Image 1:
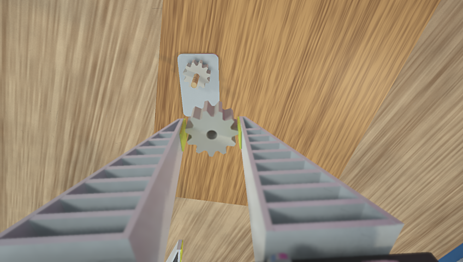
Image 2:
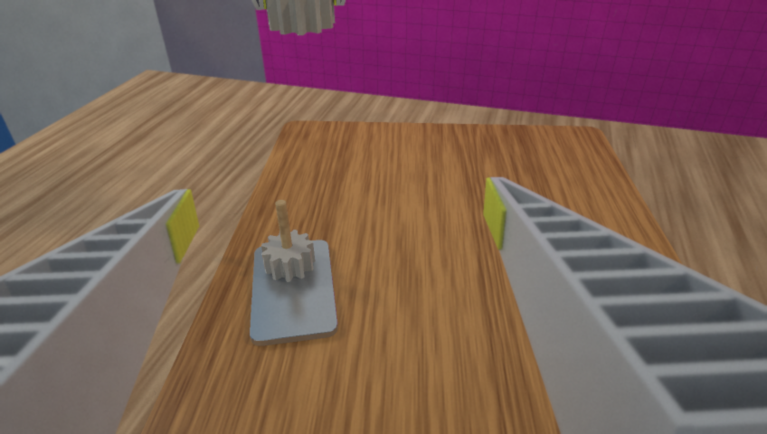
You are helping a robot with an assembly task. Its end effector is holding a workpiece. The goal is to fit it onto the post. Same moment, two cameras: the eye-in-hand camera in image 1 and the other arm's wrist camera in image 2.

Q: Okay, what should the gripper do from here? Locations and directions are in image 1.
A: Shift the workpiece 17.8 mm left and 10.4 mm away from the camera. Then slide it straight on.
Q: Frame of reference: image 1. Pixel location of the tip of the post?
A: (193, 85)
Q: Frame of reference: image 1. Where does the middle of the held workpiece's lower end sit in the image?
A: (212, 122)
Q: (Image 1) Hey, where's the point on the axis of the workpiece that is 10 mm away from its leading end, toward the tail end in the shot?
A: (212, 131)
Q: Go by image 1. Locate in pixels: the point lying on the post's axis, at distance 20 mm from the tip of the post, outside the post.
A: (191, 93)
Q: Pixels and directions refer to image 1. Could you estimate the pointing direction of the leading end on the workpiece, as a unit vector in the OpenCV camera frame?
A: [-0.04, -0.49, 0.87]
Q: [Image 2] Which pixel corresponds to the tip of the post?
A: (280, 202)
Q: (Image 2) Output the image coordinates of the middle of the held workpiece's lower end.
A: (302, 24)
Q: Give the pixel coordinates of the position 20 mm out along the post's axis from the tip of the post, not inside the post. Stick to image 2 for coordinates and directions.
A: (275, 168)
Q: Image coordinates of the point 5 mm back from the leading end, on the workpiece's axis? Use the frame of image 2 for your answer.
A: (300, 12)
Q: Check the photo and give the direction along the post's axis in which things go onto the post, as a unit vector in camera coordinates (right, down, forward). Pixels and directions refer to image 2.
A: [0.01, 0.81, 0.59]
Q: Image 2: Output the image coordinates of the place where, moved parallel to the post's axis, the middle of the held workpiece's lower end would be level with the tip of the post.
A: (318, 192)
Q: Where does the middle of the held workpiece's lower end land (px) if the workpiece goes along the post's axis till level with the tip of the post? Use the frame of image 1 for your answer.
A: (215, 78)
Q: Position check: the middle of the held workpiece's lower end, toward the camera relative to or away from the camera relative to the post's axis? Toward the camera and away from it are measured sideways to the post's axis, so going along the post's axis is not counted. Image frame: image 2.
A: Away
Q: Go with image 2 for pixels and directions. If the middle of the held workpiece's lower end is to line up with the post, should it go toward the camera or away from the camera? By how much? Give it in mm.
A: 5.2 mm toward
